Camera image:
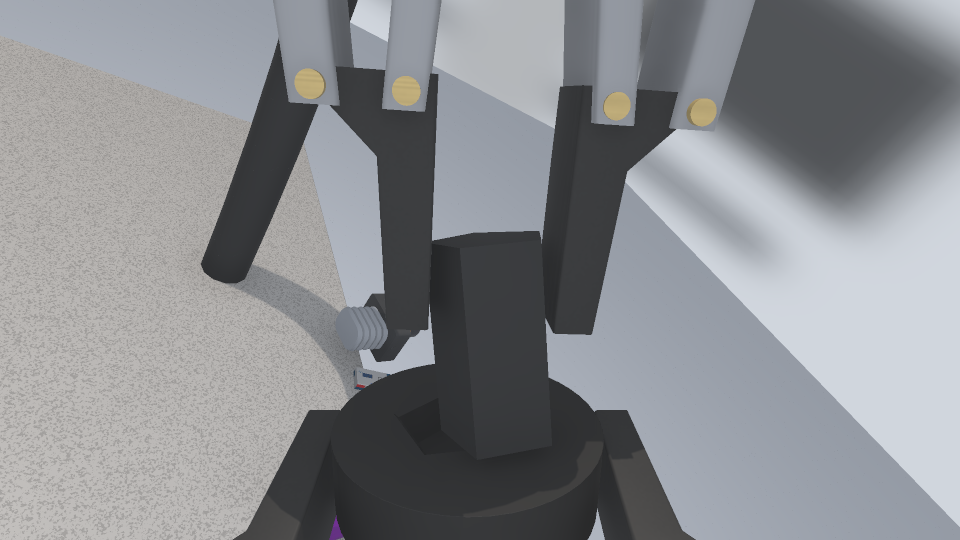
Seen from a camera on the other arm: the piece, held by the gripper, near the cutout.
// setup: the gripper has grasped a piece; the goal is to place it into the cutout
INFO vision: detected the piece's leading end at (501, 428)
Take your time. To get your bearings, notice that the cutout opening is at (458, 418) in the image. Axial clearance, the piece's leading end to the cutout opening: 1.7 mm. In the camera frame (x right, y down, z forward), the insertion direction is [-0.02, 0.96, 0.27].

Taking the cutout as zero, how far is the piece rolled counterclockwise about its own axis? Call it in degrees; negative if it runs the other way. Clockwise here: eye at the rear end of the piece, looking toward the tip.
1
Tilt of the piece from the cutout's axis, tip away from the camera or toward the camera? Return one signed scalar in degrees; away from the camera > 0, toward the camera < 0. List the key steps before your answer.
Tip at (501, 428)
30 mm back along its center line: (491, 296)
If it were straight, that would be at (505, 300)
The difference has a component of 4.5 px away from the camera
At about 1.56 px/mm, that's 4.5 / 1.56 = 2.9 mm
Its rear end leans asin(2.9 / 30) = 6° that way, so its tip points toward the camera
So: -6
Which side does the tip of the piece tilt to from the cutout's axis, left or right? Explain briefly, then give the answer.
Tip at (501, 428)
30 mm back along its center line: (491, 296)
If it were straight, that would be at (505, 300)
The difference has a component of 13.8 px left
At about 4.81 px/mm, that's 13.8 / 4.81 = 2.9 mm
Its rear end leans asin(2.9 / 30) = 6° that way, so its tip points right
So: Right
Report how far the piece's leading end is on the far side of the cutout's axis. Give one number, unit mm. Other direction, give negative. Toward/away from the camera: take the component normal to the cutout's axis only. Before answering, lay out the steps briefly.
Tip at (501, 428), cutout at (458, 418)
Gap along the axis ≈ 1.7 mm
Pushed straight in, it lands at (500, 434)
Its miss has a component of 15.5 px toward the camera
Scale that way ≈ 2.47 px/mm
Offset = 15.5 / 2.47 = 6.3 mm
So: -6.3
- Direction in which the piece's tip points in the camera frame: [0.07, 0.98, 0.18]
